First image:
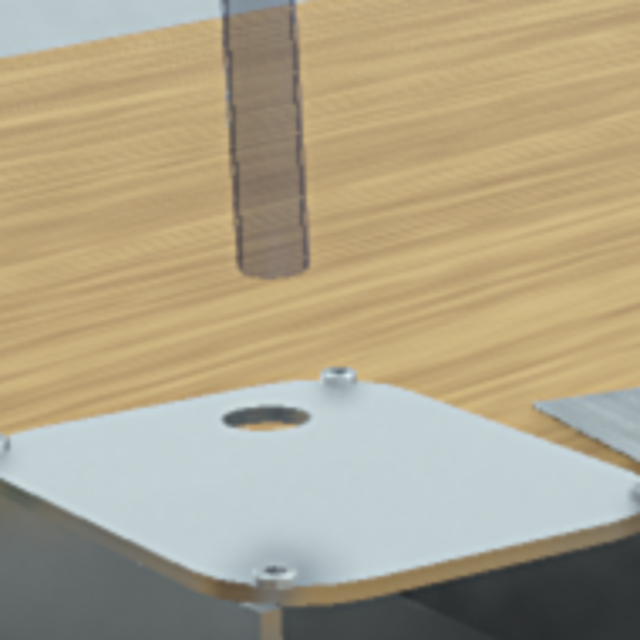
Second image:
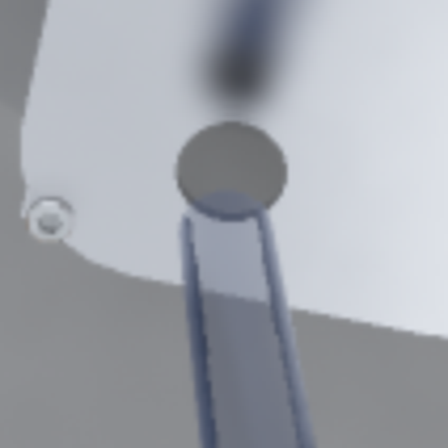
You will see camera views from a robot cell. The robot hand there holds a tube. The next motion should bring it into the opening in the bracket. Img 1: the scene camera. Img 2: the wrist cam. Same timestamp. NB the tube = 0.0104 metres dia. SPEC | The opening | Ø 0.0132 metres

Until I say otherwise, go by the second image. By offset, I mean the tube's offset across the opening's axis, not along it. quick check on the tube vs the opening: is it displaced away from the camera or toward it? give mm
toward the camera, 2.7 mm

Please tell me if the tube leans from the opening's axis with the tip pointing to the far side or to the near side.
far side

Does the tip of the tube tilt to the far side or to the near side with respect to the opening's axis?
far side
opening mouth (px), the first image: [266, 418]
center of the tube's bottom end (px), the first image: [273, 266]
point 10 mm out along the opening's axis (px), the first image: [264, 351]
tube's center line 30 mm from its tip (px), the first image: [261, 61]
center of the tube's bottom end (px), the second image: [225, 234]
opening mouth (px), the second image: [231, 172]
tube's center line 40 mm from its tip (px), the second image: [249, 388]
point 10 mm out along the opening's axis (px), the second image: [228, 207]
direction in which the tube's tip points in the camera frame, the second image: [-0.18, -0.32, 0.93]
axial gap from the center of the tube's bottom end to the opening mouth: 22.8 mm
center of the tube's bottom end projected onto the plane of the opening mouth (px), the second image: [233, 151]
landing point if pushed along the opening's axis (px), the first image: [278, 421]
